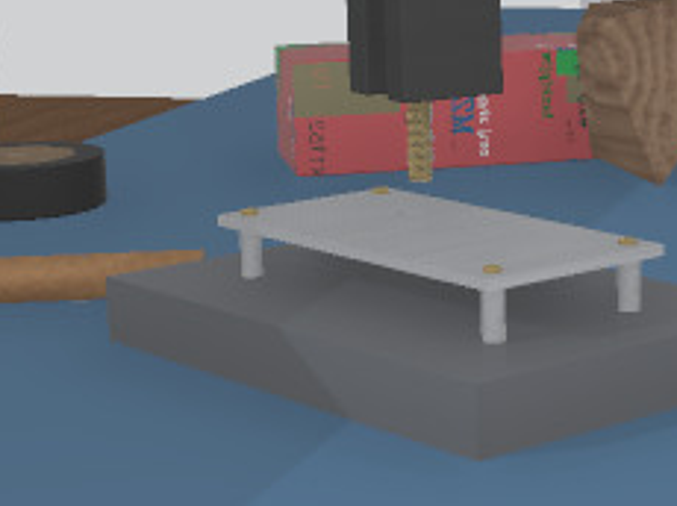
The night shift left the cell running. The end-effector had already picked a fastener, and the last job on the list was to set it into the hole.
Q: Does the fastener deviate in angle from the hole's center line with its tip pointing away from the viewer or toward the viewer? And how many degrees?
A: Can't tell exactly from this view: somewhere between 13° toward and 15° away. I'd look again from closer, or from another side.
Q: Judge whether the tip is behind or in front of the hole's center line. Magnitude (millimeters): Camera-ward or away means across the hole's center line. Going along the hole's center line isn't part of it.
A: Can't tell exactly from this view: somewhere between 2.0 mm behind and 18.0 mm behind. I'd look again from closer, or from another side.
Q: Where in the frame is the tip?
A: [420, 179]
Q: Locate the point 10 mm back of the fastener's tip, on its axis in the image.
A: [419, 138]
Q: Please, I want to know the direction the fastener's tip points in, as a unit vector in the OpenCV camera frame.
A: [0.00, 0.98, 0.18]
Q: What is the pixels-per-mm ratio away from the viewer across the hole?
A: 0.8
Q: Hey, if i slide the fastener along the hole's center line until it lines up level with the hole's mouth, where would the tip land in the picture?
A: [421, 208]
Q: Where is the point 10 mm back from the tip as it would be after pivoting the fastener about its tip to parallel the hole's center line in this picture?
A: [419, 138]
